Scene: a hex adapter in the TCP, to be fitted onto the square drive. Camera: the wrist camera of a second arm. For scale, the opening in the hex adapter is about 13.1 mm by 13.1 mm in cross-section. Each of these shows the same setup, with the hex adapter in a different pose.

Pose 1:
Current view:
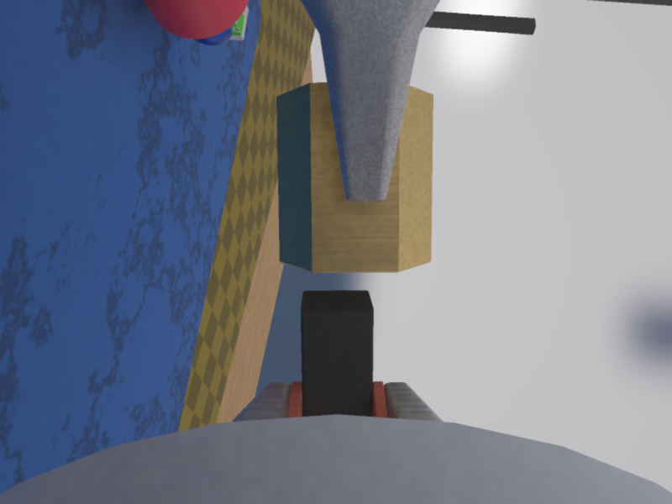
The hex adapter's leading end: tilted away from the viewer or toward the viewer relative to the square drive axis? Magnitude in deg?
5° toward
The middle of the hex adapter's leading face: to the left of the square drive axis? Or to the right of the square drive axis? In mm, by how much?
3.4 mm right
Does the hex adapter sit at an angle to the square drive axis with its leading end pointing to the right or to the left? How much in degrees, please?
0°
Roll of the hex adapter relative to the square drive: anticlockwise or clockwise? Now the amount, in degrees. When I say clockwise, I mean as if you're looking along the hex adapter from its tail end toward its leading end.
3° clockwise
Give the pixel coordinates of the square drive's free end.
(336, 300)
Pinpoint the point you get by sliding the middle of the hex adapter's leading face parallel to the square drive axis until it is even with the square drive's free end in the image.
(354, 299)

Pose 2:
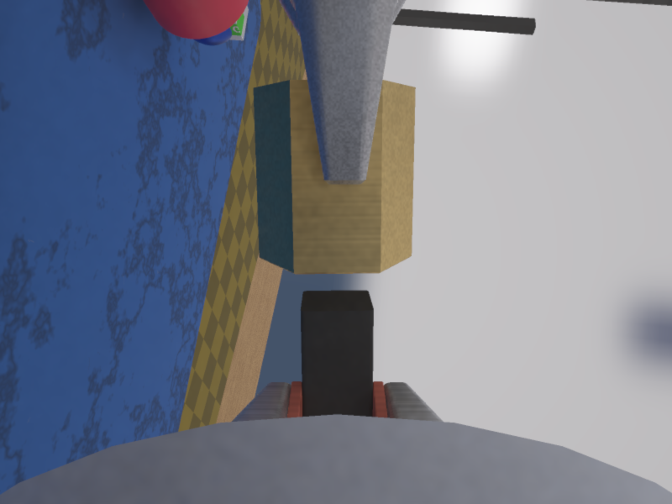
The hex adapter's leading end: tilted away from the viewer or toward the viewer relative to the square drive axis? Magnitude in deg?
0°
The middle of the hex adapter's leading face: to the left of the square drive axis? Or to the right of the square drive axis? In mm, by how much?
0.1 mm left
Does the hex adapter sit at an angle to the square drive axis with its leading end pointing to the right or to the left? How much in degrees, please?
0°
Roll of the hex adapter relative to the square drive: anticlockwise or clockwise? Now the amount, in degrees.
0°
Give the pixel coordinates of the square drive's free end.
(336, 300)
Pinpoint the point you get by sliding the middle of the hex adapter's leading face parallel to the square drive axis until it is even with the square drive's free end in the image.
(335, 300)

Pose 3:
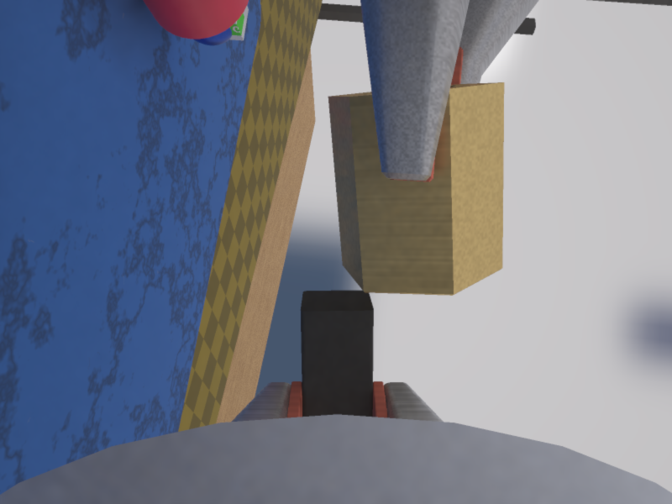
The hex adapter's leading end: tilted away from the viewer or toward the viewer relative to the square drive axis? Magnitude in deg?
6° away
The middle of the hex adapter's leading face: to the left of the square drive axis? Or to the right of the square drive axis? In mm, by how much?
14.6 mm right
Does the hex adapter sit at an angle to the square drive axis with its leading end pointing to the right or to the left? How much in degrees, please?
4° right
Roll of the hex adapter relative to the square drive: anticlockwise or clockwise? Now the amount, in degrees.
18° clockwise
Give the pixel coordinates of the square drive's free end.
(336, 300)
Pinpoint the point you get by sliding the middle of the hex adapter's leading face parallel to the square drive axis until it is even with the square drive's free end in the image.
(418, 307)

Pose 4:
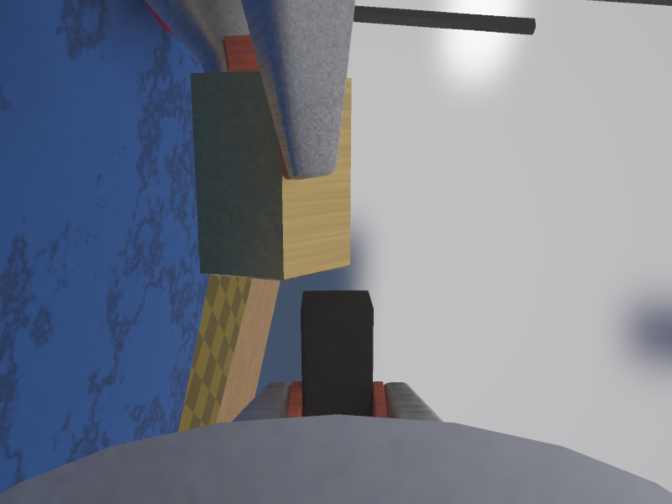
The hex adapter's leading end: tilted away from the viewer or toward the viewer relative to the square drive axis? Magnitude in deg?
0°
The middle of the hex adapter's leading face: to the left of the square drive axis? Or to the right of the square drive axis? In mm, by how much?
11.2 mm left
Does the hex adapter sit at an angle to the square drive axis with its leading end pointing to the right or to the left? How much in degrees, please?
0°
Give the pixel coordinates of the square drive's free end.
(336, 300)
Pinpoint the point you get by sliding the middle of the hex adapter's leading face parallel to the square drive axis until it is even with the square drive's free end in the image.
(273, 308)

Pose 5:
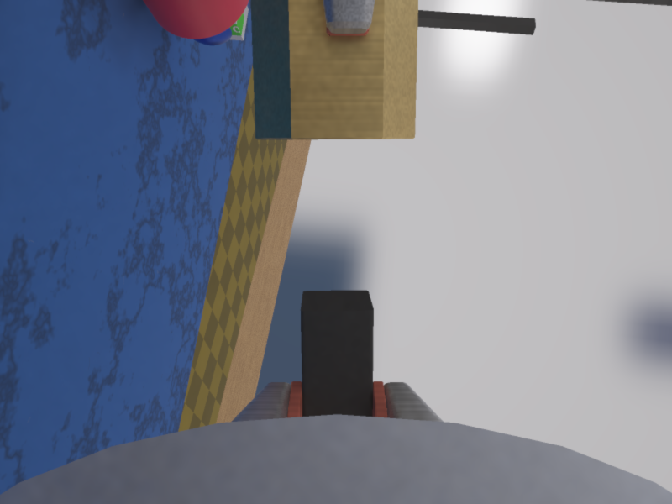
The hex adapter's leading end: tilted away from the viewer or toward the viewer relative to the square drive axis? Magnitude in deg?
0°
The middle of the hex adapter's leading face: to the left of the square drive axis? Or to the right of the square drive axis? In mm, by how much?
0.0 mm
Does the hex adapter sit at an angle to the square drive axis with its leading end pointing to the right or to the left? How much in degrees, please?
0°
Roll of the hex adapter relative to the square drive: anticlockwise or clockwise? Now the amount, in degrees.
0°
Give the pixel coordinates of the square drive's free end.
(336, 300)
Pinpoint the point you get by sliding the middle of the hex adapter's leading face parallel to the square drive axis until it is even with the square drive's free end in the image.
(336, 300)

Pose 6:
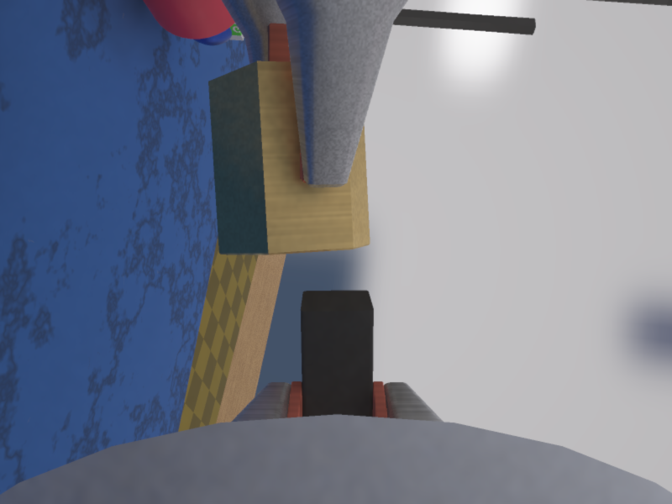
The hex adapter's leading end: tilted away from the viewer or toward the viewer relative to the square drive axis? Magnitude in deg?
9° toward
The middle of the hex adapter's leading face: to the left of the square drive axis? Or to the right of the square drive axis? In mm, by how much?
6.9 mm left
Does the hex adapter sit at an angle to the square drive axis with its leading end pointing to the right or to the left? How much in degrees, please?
2° right
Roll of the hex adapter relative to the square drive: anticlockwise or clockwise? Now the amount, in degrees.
14° anticlockwise
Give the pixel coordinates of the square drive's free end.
(336, 300)
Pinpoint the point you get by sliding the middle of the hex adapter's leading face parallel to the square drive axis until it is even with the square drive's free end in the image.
(298, 300)

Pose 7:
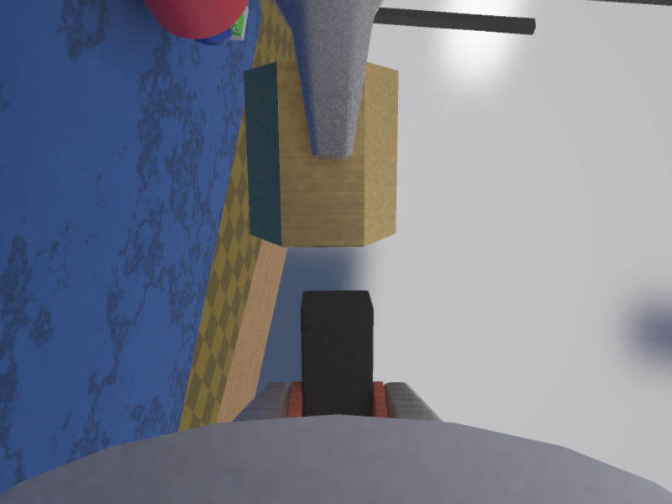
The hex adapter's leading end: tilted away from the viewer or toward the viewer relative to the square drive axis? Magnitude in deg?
0°
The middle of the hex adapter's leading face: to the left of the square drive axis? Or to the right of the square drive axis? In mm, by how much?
2.4 mm left
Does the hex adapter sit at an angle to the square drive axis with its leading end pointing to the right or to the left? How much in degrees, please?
0°
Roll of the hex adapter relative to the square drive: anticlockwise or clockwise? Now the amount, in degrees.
0°
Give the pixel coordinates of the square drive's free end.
(336, 300)
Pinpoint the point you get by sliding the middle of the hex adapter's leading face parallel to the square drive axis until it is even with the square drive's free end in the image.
(323, 292)

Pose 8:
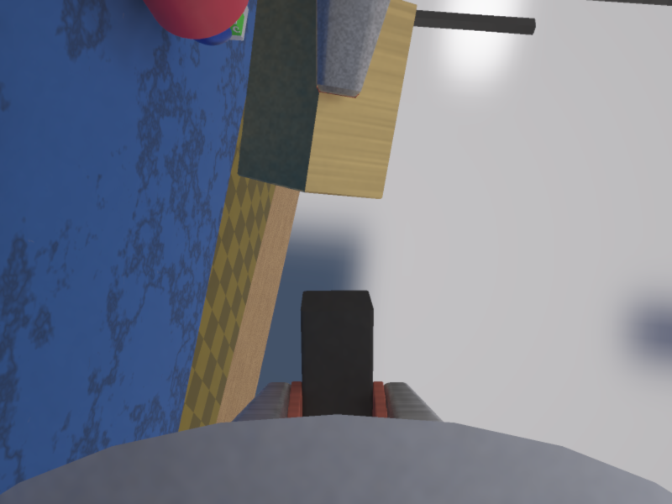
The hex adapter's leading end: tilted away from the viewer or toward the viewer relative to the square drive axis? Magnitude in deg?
2° away
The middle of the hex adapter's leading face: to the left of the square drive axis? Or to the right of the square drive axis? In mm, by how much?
3.9 mm left
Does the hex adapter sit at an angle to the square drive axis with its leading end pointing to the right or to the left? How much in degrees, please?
9° left
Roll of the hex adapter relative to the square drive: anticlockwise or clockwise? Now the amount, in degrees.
26° anticlockwise
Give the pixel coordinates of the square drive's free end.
(336, 300)
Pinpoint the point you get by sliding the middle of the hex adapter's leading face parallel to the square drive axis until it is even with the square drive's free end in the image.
(315, 300)
